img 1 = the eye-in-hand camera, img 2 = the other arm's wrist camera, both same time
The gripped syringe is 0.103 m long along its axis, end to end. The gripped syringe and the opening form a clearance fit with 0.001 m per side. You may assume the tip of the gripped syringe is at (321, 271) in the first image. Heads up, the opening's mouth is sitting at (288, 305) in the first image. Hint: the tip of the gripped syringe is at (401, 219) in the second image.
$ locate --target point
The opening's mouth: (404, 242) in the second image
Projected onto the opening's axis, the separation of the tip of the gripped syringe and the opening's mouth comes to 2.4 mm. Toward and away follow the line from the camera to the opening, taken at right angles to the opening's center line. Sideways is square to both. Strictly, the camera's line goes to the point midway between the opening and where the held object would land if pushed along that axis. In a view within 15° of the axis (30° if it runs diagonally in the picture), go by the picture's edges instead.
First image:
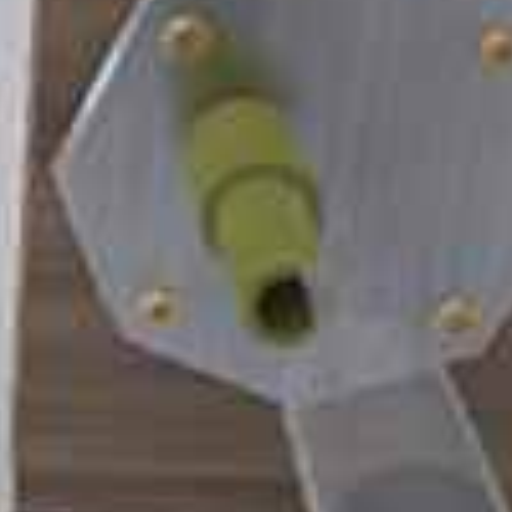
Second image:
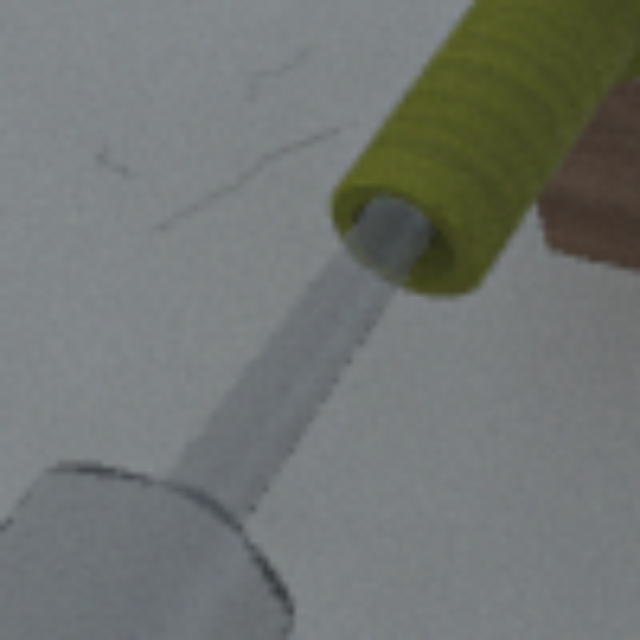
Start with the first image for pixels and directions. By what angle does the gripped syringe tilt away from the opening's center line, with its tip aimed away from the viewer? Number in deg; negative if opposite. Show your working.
If it were straight, the gripped syringe would be seen about 28° from end-on
It's seen about 28° from end-on
Its rear end leans 28 - 28 = 0°
So: 0

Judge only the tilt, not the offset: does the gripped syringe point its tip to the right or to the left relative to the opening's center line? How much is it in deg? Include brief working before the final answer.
Tip at (321, 271)
30 mm back along its center line: (375, 424)
If it were straight, that would be at (375, 424)
The difference has a component of 0.0 px to the left
At about 11.51 px/mm, that's 0.0 / 11.51 = 0.0 mm
Its rear end leans asin(0.0 / 30) = 0° that way
So: 0 deg

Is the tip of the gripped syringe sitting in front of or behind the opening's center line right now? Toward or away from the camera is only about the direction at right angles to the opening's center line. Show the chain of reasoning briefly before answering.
The first image: tip at (321, 271), opening at (288, 305)
The second image: tip at (401, 219), opening at (404, 242)
Let g be the gap along the axis, d the offset away from the first image's camera, and s the offset to the right in the first image
s ≈ 4.4 mm
In the first image it looks -2.5 mm out along the axis: 0.49 g + 0.87 d - 0.02 s = -2.5
In the second image it looks -1.0 mm out along the axis: 0.86 g + 0.3 d - 0.42 s = -1.0
Solving: g = 2.4 mm, d = -4.1 mm
So: in front
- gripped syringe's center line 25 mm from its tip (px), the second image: (146, 582)
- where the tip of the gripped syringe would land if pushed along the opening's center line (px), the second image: (423, 189)
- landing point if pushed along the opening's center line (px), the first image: (317, 260)
